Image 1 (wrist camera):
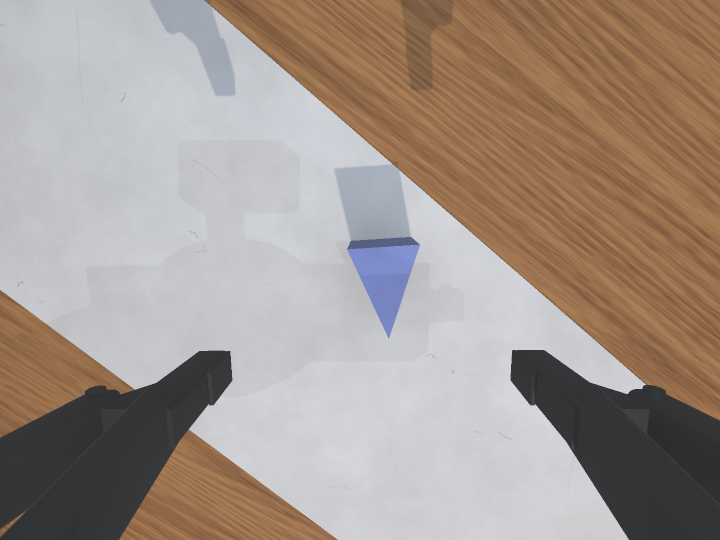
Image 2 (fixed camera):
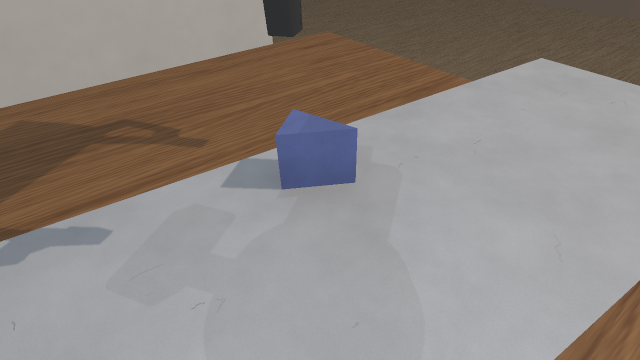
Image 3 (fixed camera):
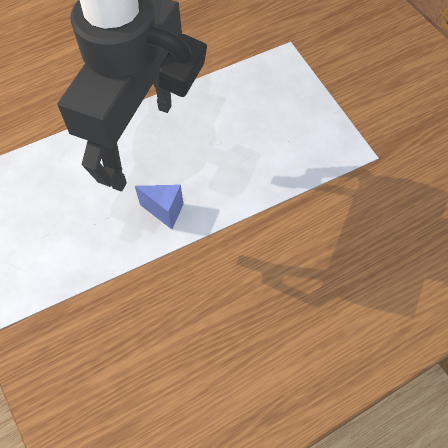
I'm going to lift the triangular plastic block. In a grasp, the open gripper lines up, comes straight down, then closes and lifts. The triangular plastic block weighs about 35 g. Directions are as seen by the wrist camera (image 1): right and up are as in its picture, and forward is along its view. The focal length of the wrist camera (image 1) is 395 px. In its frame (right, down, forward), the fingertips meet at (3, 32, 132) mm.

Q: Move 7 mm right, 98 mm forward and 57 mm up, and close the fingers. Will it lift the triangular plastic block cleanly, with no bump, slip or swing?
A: No

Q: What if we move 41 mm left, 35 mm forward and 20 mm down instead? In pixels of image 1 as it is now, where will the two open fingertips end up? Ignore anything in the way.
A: (161, 393) and (380, 393)

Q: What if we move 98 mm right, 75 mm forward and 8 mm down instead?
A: (464, 346) and (644, 345)

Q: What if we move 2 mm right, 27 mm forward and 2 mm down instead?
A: (259, 354) and (490, 353)

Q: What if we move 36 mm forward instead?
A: (259, 345) and (477, 344)
